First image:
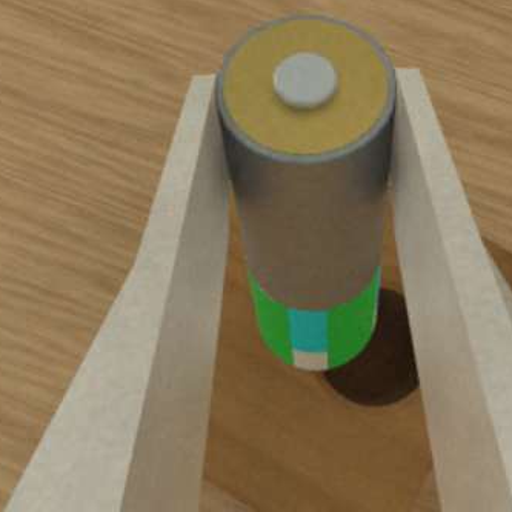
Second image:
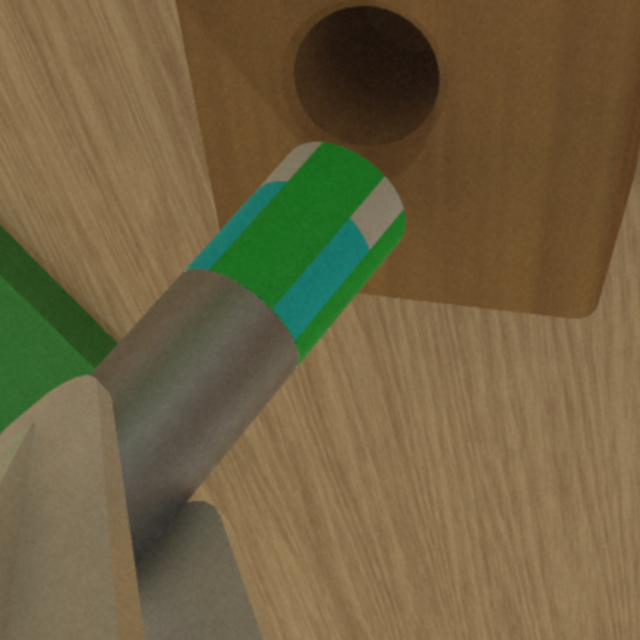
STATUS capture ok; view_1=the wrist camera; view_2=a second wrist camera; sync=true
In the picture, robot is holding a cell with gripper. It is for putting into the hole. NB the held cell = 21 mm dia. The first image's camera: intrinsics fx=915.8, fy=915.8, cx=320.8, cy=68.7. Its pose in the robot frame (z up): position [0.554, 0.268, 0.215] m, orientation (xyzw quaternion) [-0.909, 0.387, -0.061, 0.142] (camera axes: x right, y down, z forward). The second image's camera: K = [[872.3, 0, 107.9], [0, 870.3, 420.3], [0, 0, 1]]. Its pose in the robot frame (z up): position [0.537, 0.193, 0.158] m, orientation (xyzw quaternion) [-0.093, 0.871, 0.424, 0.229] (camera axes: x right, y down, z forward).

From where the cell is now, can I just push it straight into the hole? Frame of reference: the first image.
No. Swing the cell's back end 18° down in the image, pivoting on its tip. Shift the cell 0.0107 m right and 0.0055 m down in the image. Then guide it straight in.

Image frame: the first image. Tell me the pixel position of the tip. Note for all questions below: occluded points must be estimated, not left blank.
[316, 311]

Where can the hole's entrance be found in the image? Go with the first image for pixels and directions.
[374, 345]

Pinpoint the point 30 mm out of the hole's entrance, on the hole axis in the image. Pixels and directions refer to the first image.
[385, 341]

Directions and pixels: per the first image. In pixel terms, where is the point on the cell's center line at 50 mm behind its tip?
[309, 170]

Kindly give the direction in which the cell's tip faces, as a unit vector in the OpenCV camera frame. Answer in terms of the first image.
[0.01, 0.59, 0.81]

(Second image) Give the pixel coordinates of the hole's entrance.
[360, 85]

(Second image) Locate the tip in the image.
[343, 198]

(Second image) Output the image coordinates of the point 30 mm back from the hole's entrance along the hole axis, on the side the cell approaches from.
[285, 198]

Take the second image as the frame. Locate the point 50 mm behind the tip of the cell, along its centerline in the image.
[133, 443]

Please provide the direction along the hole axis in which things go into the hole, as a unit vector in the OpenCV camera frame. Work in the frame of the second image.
[0.48, -0.70, 0.54]

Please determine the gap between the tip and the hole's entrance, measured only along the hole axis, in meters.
0.0111 m

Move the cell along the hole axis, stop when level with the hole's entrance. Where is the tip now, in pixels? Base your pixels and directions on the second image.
[367, 158]

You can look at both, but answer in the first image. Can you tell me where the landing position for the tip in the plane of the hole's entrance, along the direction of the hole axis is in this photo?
[316, 314]

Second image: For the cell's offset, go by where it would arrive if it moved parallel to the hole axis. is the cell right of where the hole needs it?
yes

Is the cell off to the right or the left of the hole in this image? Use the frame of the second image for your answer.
The right

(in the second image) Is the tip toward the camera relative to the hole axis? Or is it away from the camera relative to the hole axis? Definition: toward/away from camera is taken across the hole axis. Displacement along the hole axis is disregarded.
Away

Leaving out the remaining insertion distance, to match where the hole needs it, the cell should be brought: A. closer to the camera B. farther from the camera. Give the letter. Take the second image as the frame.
A
